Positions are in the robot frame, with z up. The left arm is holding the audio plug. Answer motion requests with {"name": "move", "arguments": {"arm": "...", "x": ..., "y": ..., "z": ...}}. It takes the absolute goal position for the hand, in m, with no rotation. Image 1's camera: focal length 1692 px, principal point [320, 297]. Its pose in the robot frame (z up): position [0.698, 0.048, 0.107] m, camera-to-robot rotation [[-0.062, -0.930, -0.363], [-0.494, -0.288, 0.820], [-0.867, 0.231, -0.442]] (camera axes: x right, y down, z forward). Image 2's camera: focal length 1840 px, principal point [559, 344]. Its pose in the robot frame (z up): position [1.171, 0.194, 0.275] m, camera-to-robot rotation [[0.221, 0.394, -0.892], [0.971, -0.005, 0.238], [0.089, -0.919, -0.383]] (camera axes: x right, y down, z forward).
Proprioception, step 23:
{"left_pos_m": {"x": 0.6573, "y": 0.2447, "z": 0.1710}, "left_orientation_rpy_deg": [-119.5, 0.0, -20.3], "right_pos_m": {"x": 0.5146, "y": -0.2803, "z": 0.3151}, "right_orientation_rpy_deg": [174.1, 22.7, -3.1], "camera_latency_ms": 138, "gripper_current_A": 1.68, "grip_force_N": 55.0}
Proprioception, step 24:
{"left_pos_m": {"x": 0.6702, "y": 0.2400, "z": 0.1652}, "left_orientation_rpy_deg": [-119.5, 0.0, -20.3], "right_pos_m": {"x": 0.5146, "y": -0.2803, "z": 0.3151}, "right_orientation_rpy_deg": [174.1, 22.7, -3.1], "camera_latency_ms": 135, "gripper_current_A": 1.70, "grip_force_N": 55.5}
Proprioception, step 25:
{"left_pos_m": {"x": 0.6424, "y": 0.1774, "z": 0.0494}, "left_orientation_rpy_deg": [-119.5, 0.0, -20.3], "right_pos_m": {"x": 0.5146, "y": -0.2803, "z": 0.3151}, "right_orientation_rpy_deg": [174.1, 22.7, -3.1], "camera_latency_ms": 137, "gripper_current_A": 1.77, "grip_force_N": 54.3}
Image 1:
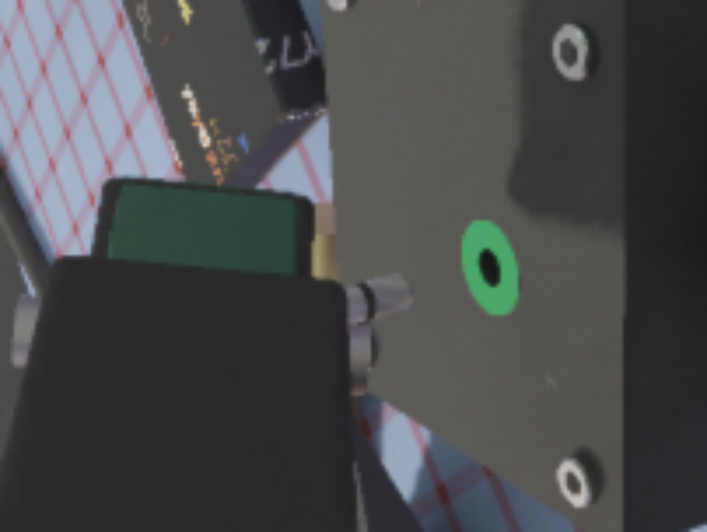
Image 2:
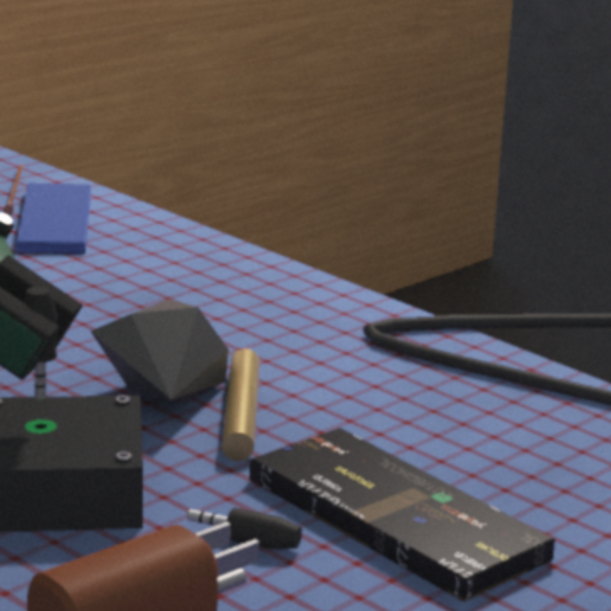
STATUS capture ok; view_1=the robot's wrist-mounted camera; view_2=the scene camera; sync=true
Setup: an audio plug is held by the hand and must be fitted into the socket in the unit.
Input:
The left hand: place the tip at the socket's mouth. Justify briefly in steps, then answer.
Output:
Now at {"x": 0.6424, "y": 0.1774, "z": 0.0494}
Move by {"x": 0.0000, "y": -0.0001, "z": -0.0095}
x: 0.6424 + 0.0000 = 0.6424
y: 0.1774 - 0.0001 = 0.1773
z: 0.0494 - 0.0095 = 0.0399
=> {"name": "move", "arguments": {"arm": "left", "x": 0.6424, "y": 0.1773, "z": 0.0399}}
